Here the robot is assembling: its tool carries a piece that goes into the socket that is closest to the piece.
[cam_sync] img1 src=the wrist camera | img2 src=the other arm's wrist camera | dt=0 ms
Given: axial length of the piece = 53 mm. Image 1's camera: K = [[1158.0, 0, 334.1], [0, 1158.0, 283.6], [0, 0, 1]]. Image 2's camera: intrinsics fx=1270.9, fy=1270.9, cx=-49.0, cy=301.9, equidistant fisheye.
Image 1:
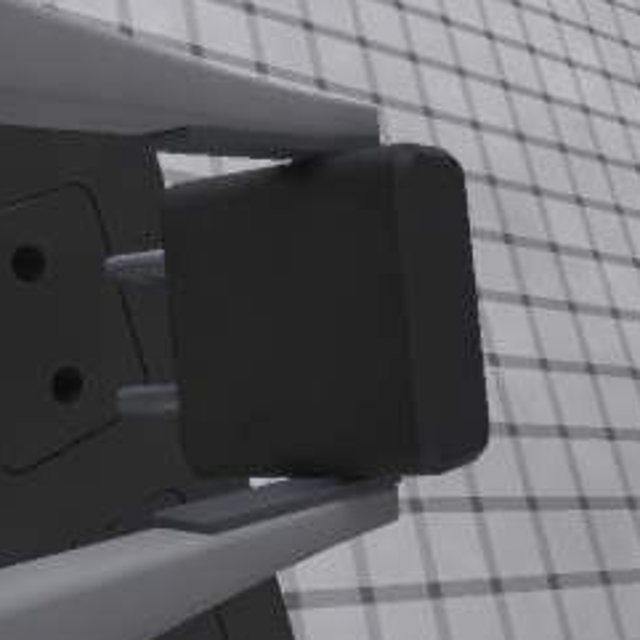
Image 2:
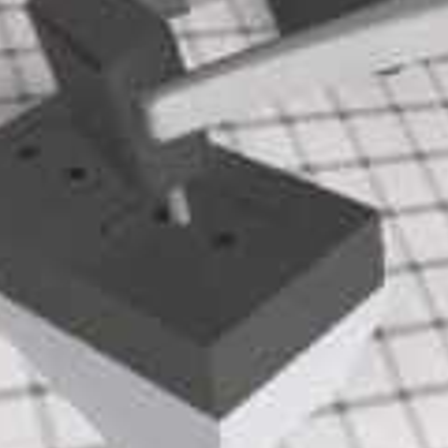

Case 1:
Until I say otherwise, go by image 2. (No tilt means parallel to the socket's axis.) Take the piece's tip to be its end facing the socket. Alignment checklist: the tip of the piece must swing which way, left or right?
left
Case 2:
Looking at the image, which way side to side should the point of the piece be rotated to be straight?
Left
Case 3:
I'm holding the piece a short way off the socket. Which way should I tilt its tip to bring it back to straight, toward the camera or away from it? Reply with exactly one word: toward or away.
toward
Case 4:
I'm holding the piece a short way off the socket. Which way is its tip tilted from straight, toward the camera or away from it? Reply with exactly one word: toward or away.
away
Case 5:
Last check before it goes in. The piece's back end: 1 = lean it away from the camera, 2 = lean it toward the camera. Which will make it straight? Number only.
1
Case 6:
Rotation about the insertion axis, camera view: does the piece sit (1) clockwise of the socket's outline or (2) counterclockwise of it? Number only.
1
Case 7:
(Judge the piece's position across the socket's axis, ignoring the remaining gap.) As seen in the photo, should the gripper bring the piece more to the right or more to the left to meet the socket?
It should bring it more to the right.
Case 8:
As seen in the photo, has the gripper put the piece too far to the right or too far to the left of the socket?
It has put it too far to the left.
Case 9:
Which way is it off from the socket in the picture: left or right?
Left
